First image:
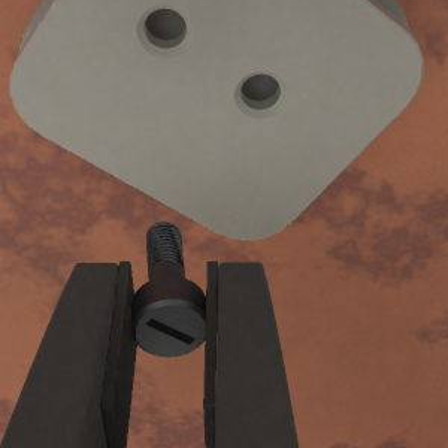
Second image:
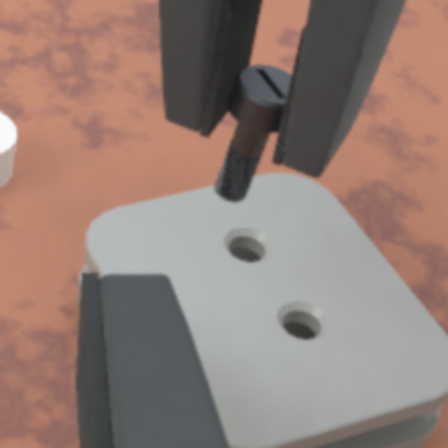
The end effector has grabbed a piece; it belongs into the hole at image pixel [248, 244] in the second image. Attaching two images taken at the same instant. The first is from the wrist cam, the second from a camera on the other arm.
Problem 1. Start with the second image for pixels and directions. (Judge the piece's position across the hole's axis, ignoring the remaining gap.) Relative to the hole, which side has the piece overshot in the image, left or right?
Left
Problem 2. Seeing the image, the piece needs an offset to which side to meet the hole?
The right
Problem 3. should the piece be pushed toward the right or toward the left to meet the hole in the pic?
toward the right
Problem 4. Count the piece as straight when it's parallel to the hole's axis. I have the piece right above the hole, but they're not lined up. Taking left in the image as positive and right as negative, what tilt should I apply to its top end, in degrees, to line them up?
4°
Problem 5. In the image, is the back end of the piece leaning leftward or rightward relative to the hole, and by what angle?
Rightward, 4°
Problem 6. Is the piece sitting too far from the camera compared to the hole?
No
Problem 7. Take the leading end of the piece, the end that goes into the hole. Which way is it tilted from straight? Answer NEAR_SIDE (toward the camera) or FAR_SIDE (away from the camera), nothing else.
NEAR_SIDE
